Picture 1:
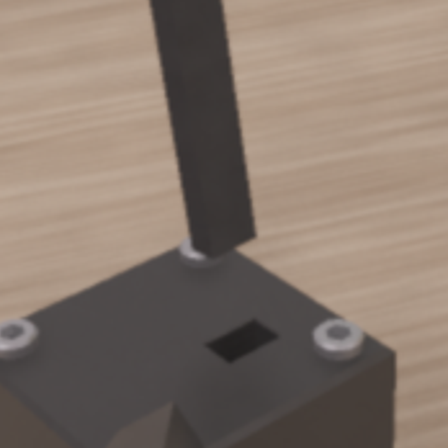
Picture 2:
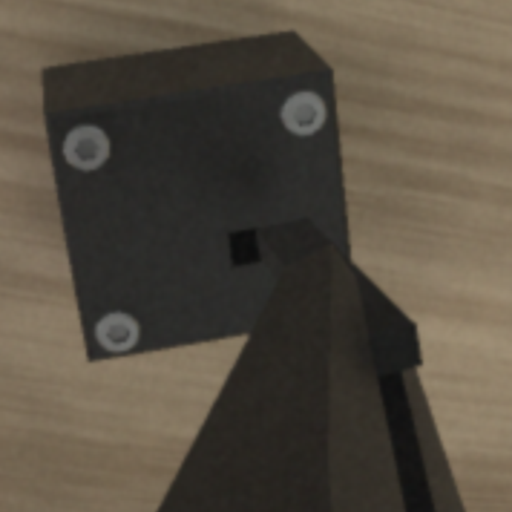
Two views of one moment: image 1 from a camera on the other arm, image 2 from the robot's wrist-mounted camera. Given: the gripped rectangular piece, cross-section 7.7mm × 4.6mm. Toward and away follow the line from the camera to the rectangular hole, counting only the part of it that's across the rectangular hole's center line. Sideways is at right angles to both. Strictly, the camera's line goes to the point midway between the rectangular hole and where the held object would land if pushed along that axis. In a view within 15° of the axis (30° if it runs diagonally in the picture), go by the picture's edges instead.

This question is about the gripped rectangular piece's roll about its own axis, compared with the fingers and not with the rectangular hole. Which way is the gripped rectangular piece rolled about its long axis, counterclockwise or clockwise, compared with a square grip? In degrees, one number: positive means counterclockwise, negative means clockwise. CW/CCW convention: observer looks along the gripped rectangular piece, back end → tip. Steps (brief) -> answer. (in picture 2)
Across its tip, its midline runs from (257, 243) to (310, 232)
Square in the fingers, that would run from (262, 254) to (305, 222)
So it's rolled about 24° clockwise
Answer: -24
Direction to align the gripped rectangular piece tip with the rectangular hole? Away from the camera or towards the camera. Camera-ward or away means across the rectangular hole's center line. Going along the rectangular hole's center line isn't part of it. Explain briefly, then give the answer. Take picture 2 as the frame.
Picture 2: tip at (284, 238), rectangular hole at (259, 245)
Picture 1: tip at (224, 244), rectangular hole at (242, 339)
Let g be the gap along the axis, d the offset away from picture 2's camera, and s the offset to the right in picture 2
s ≈ 3.8 mm
In picture 2 it looks 0.6 mm out along the axis: 0.4 g + 0.91 d - 0.02 s = 0.6
In picture 1 it looks 12.9 mm out along the axis: 0.8 g - 0.33 d + 0.49 s = 12.9
Solving: g = 11.9 mm, d = -4.5 mm
Answer: Away
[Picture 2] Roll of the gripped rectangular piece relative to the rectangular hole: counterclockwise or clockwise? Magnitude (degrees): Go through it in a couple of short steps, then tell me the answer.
Across its tip, its midline runs from (257, 243) to (310, 232)
Matched to the rectangular hole, that would run from (257, 242) to (310, 233)
So it's rolled about 2° counterclockwise
Answer: 2° counterclockwise
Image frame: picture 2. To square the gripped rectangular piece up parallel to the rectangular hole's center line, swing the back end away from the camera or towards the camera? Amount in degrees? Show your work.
If it were straight, the gripped rectangular piece would be seen about 24° from end-on
It's seen about 16° from end-on
Its back end leans 24 - 16 = 8° towards the camera, so its tip points away from the camera
Answer: 8° away
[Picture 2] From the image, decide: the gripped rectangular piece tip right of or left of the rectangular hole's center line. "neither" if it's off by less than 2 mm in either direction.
Right
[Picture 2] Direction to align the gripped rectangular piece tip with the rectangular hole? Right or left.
Left
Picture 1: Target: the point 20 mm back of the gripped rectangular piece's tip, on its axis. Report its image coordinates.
(202, 103)
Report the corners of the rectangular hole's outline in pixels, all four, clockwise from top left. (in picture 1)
(203, 343), (254, 318), (280, 335), (229, 362)
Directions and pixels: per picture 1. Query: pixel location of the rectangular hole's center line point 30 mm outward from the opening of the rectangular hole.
(231, 143)
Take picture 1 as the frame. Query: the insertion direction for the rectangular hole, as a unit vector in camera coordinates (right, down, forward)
[0.03, 0.81, 0.58]
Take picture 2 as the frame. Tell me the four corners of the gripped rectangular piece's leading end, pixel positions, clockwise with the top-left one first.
(254, 228), (307, 217), (312, 247), (260, 259)
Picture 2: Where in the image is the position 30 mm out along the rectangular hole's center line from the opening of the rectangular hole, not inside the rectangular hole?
(300, 327)
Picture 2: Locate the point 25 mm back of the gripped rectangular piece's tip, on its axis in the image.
(320, 281)
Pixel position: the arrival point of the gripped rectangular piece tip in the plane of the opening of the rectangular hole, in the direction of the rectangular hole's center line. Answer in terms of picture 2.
(268, 210)
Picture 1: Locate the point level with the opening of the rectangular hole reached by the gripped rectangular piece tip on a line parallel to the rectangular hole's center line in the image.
(229, 316)
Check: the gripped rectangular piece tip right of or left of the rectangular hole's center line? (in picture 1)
Left
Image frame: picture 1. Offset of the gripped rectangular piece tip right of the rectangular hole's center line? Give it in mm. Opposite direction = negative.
-1.6
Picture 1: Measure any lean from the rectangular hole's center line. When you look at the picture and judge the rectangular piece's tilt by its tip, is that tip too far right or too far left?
The tip is too far right.
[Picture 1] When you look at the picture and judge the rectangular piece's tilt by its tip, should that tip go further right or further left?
The tip should go further left.
